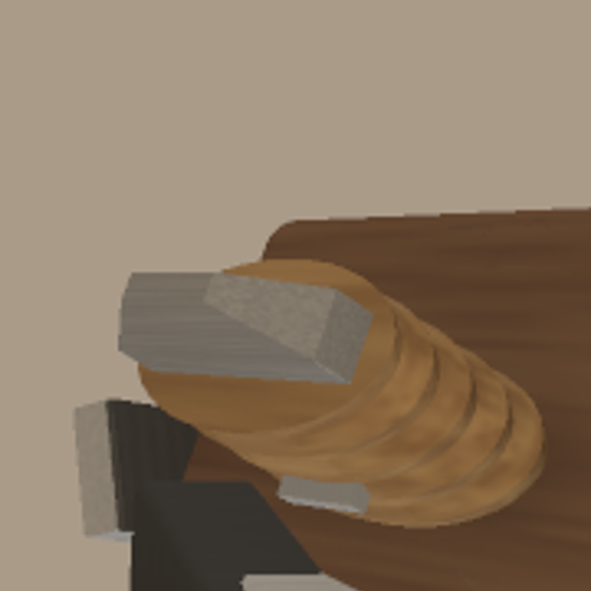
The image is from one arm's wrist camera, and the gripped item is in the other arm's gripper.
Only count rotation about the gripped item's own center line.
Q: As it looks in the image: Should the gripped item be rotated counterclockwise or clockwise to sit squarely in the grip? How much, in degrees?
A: counterclockwise, 17 degrees

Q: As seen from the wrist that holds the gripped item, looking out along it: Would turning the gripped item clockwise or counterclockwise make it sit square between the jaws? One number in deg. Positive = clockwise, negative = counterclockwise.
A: +17

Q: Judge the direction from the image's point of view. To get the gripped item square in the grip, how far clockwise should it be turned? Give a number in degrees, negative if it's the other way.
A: -17

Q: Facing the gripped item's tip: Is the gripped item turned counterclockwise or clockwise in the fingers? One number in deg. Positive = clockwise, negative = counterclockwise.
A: +17
